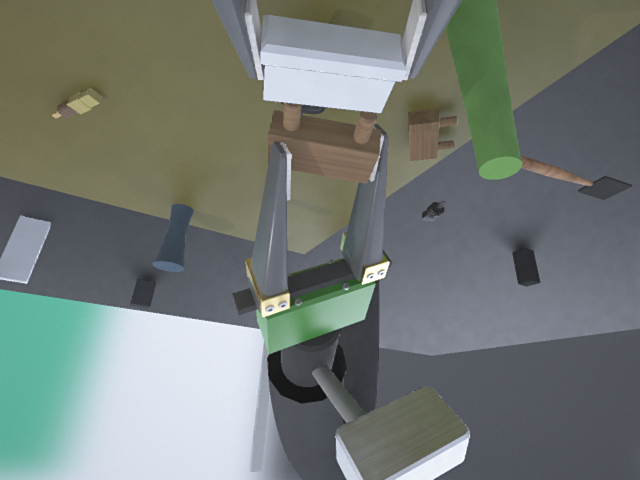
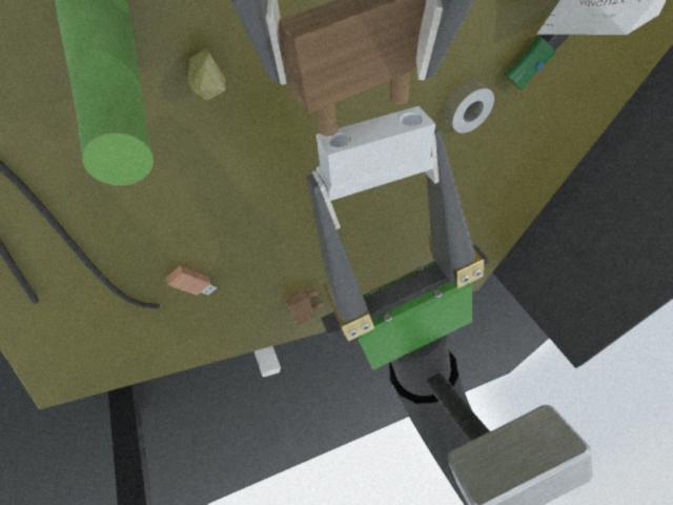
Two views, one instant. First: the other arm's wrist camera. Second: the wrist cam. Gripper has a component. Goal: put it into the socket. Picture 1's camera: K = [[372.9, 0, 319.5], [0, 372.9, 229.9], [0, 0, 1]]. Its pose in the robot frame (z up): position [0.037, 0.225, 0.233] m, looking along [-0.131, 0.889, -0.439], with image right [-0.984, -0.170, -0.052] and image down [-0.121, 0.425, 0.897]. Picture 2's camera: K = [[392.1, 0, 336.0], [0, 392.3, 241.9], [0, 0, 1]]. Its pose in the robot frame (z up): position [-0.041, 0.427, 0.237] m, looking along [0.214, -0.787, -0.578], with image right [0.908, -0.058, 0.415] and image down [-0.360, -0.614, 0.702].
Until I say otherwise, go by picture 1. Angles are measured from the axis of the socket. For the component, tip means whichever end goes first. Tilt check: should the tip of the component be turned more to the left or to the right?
right

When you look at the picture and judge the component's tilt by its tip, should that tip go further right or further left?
The tip should go further right.

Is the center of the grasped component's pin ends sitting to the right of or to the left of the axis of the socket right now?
right

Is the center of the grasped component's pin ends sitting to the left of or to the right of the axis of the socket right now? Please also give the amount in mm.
5 mm right

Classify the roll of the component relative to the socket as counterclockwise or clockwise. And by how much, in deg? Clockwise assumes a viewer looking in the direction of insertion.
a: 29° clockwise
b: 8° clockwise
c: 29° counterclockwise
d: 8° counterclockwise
d

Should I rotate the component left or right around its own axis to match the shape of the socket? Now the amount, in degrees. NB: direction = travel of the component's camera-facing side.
8° right

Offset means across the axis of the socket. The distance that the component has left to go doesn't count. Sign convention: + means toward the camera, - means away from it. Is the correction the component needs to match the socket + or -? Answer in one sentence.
The correction is +.

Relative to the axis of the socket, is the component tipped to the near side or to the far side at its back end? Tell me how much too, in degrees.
1° to the far side

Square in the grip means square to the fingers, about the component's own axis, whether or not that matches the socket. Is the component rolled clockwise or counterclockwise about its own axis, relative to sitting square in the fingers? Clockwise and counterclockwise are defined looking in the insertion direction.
counterclockwise
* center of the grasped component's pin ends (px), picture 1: (331, 107)
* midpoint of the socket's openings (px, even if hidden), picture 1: (323, 92)
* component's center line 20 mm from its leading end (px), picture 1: (324, 139)
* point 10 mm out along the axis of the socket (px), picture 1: (318, 110)
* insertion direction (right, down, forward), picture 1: [0.17, -0.41, -0.90]
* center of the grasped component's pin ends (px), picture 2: (364, 115)
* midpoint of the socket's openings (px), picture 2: (375, 129)
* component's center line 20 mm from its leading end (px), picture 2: (361, 64)
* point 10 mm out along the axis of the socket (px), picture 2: (376, 106)
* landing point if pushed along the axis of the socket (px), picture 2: (365, 132)
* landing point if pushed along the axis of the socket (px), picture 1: (334, 94)
